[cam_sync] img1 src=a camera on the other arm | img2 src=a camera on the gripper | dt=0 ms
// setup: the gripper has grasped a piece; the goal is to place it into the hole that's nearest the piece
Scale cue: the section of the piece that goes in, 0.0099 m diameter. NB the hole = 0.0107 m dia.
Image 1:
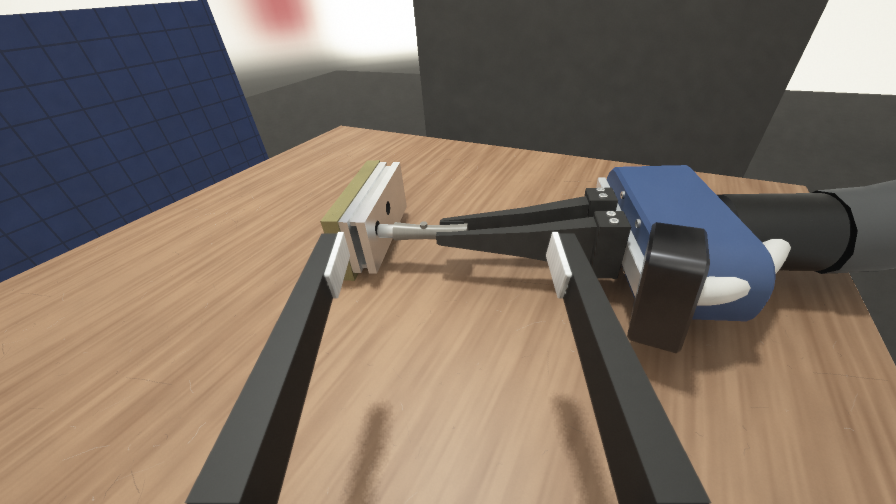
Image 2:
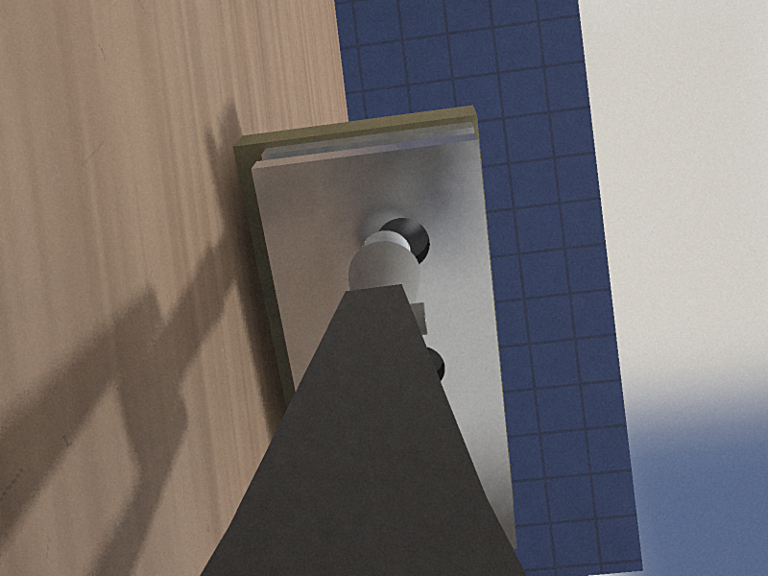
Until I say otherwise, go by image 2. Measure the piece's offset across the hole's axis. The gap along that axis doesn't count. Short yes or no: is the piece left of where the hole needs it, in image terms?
Yes

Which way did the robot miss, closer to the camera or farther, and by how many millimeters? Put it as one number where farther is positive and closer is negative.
+2.1 mm
